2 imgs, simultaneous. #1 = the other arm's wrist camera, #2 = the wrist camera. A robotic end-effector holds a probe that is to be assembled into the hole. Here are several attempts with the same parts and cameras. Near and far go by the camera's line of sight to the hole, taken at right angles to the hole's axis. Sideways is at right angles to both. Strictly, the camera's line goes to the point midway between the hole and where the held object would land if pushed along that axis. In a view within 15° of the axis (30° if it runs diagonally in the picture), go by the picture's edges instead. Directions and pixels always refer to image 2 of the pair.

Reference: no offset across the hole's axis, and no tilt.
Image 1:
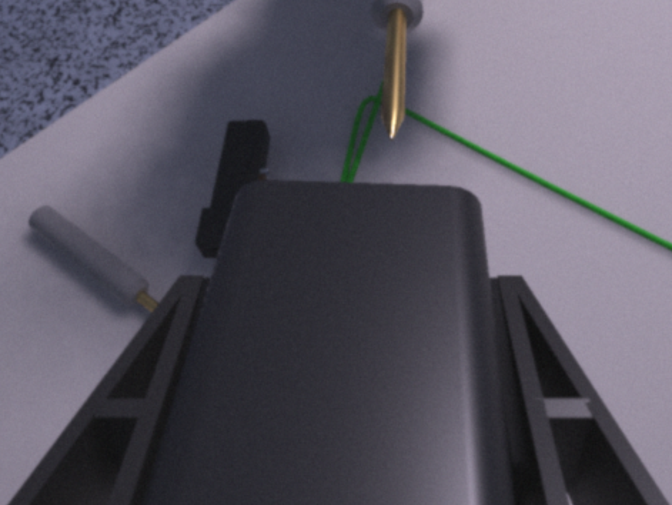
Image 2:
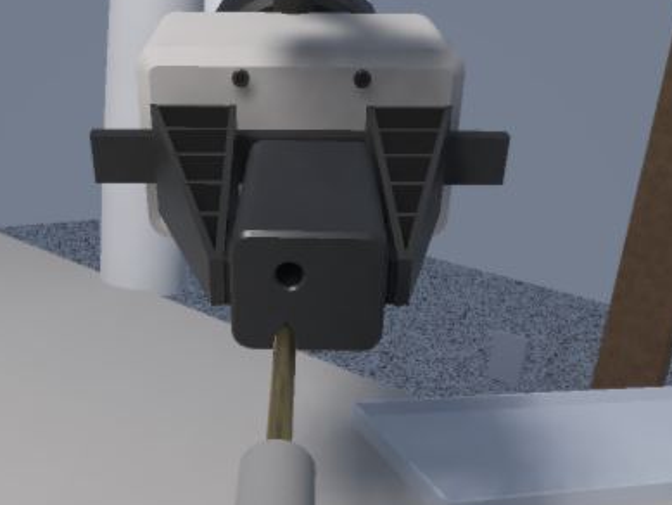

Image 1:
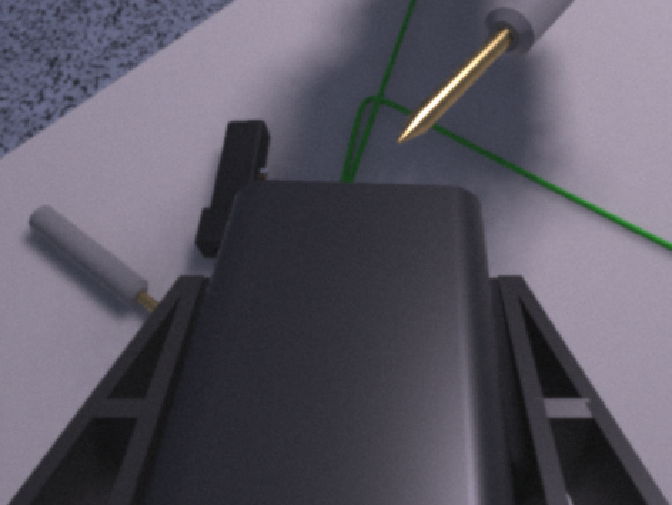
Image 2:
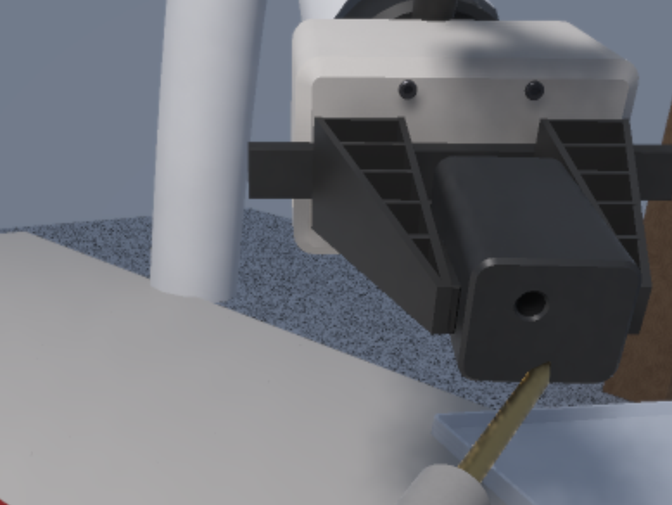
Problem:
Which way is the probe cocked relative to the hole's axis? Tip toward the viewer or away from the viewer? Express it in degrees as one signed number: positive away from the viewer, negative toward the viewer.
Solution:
+17
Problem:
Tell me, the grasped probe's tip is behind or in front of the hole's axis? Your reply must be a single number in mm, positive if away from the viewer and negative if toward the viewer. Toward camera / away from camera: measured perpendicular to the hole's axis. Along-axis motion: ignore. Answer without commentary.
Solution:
0.0
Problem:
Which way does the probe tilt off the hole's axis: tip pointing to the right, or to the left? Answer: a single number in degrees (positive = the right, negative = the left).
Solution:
+27
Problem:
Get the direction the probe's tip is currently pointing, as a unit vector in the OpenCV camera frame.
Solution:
[0.55, -0.44, 0.71]

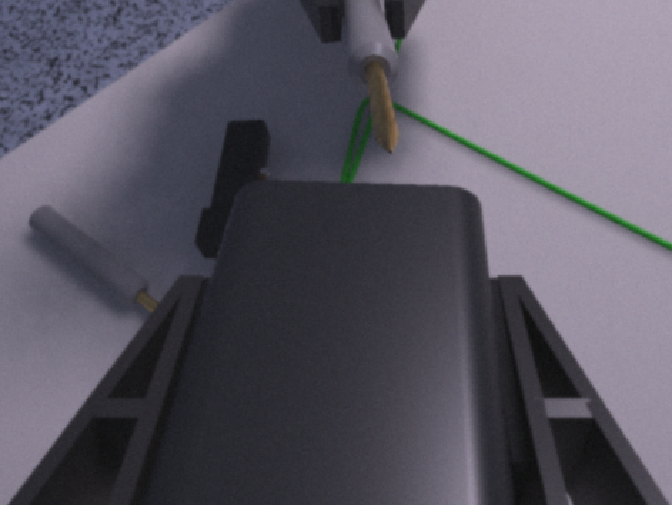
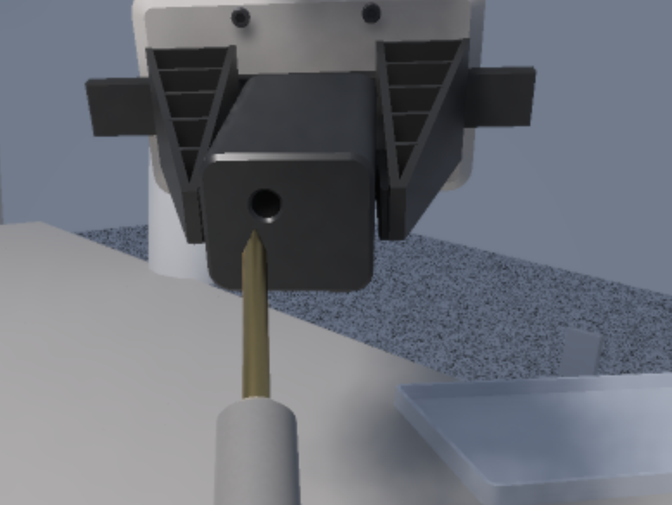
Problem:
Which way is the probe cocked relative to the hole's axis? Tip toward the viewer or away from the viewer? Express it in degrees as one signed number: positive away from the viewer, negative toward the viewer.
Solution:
-13
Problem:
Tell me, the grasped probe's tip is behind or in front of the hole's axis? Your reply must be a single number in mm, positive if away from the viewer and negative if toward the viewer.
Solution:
-1.3
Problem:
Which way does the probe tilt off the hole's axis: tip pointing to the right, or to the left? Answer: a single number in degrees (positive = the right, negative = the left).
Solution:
-12
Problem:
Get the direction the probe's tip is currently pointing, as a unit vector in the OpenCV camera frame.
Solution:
[-0.04, -0.74, 0.67]

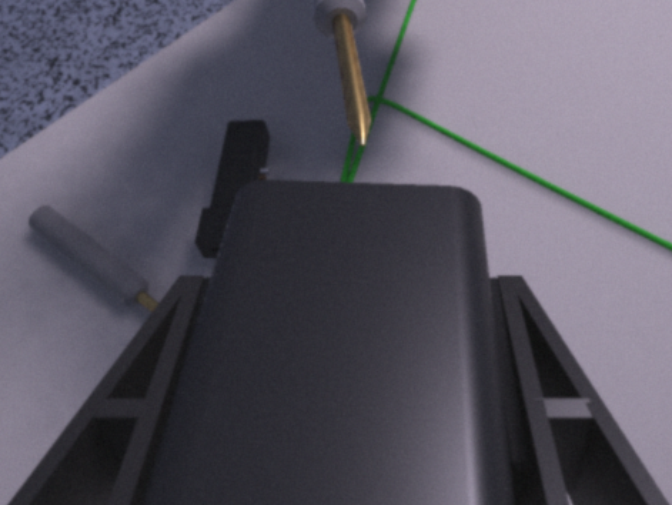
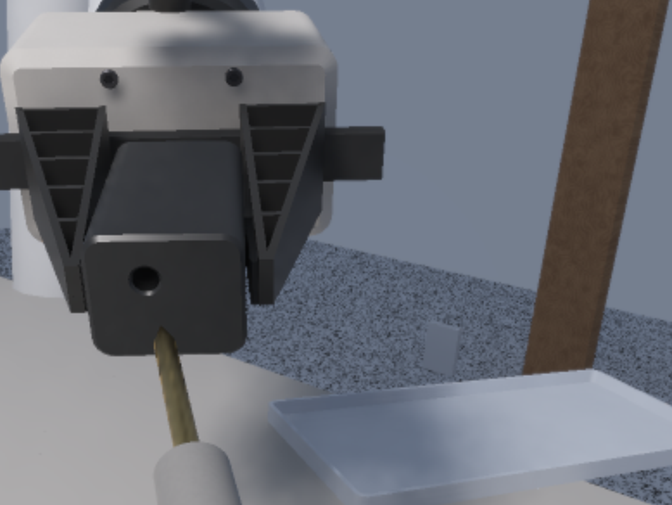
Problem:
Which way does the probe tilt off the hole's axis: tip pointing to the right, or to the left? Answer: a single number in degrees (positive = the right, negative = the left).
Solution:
-10
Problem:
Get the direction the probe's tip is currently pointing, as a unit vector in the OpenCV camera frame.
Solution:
[-0.24, -0.52, 0.82]

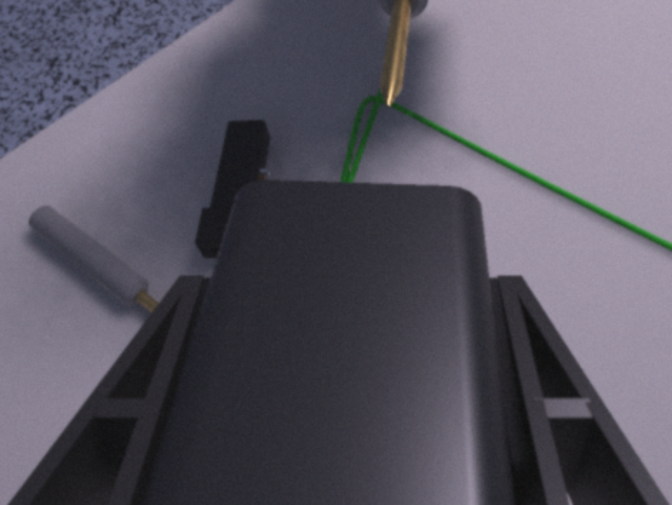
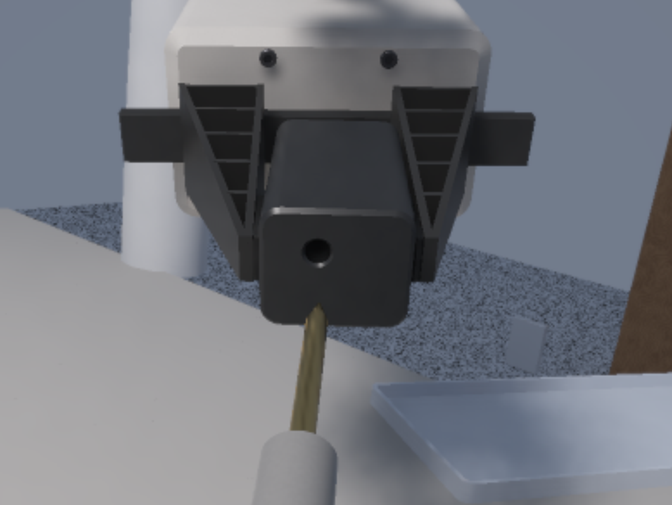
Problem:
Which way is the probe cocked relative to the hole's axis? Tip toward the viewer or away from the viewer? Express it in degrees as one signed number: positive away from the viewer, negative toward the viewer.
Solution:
-2
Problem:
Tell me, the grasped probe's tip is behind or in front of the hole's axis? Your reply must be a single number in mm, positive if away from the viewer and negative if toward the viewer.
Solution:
-2.1
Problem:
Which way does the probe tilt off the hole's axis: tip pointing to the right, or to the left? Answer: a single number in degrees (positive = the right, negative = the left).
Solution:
+3
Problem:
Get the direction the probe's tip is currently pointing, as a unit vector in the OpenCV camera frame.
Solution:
[0.09, -0.58, 0.81]
